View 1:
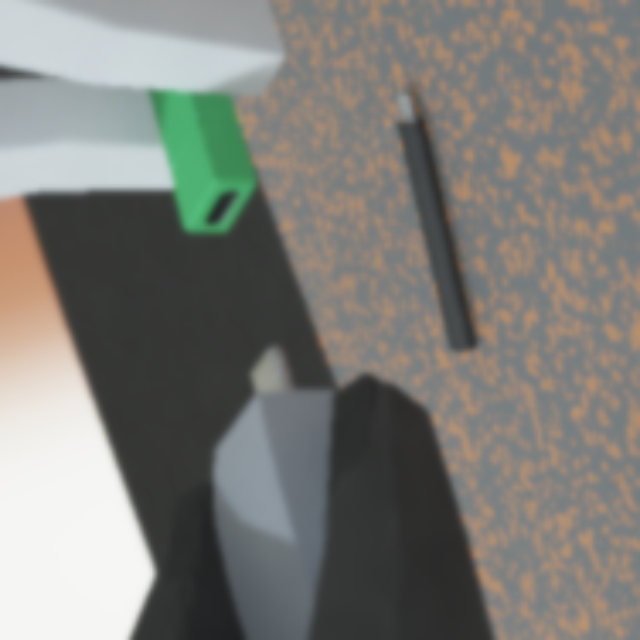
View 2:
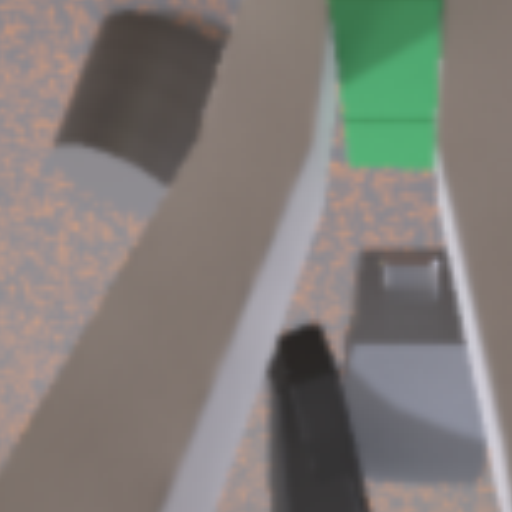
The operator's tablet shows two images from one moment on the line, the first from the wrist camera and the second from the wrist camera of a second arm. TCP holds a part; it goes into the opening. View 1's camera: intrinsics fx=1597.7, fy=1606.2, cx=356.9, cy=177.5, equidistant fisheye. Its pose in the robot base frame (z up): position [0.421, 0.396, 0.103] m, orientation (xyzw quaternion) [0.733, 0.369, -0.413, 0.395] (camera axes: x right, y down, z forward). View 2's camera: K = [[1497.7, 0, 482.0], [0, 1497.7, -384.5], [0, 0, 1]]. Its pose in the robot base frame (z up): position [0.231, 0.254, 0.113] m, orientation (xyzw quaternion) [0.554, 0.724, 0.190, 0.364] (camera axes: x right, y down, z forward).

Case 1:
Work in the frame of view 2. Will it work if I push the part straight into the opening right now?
Yes. It's lined up and straight, so slide it straight in.
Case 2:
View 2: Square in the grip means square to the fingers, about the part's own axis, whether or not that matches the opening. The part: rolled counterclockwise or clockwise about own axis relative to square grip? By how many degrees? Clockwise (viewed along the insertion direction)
counterclockwise, 23°
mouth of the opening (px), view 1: (221, 207)
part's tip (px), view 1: (266, 361)
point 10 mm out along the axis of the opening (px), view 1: (245, 287)
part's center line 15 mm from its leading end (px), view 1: (307, 496)
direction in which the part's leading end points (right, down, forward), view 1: [-0.28, -0.80, 0.53]
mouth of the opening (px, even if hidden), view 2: (401, 146)
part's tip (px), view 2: (409, 259)
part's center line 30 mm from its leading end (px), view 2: (423, 410)
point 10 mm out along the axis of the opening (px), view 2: (406, 209)
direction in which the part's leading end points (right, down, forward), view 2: [-0.02, -0.81, -0.59]
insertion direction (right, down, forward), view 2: [-0.02, -0.81, -0.59]
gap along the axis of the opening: 18.6 mm
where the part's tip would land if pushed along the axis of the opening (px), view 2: (399, 146)
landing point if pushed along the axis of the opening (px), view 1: (221, 208)
